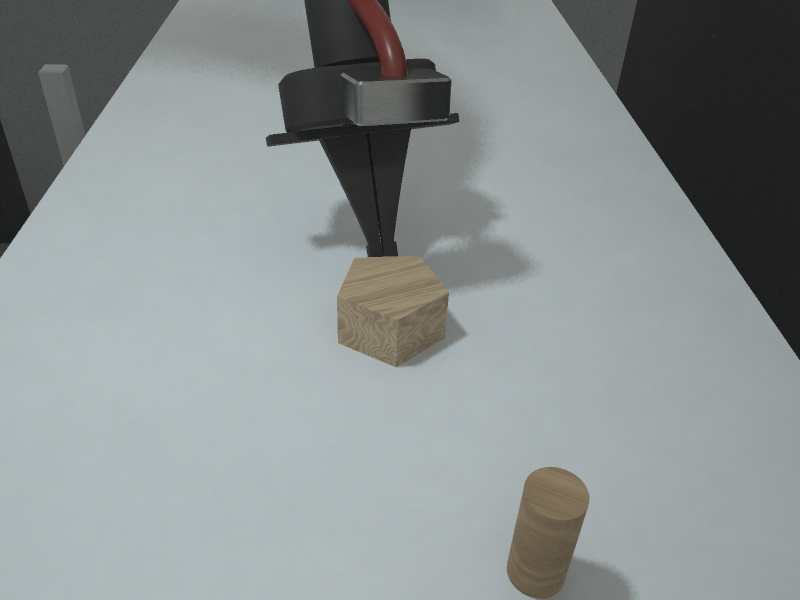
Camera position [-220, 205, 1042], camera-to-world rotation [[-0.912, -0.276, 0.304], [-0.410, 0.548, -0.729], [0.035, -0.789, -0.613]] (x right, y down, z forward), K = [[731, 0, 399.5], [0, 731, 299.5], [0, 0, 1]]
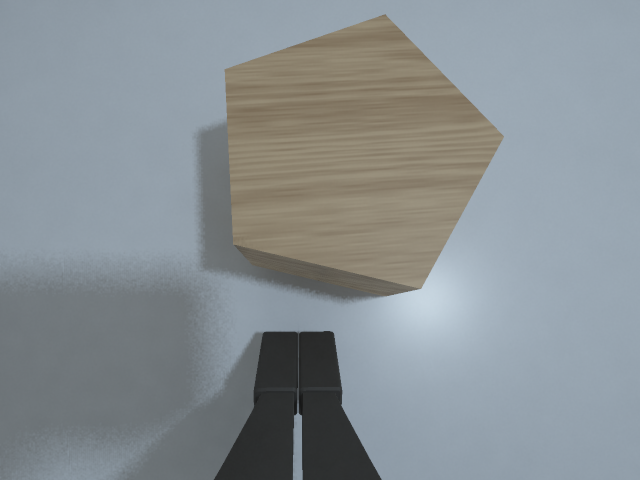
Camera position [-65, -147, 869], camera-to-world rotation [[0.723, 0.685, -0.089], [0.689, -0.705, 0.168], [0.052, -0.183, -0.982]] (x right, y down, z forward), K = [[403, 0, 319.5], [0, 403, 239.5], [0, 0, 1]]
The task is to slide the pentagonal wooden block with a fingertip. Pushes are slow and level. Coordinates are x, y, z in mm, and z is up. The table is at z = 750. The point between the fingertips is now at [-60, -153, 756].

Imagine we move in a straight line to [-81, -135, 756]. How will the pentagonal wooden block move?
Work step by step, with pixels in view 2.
The push goes from [298, 342] to [290, 243].
In view 2, it goes mostly up.
The center of mass is at [345, 173]. Projected to the push's height, it's at [341, 187].
The push's line passes left of the center of mass.
Pushing up, left of the center of mass, turns it clockwise.
Answer: It slides, and turns clockwise by about 5° (seen from above).

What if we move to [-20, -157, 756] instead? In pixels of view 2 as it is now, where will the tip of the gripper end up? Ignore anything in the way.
[396, 464]

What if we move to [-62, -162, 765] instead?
[265, 369]

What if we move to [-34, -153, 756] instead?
[369, 414]
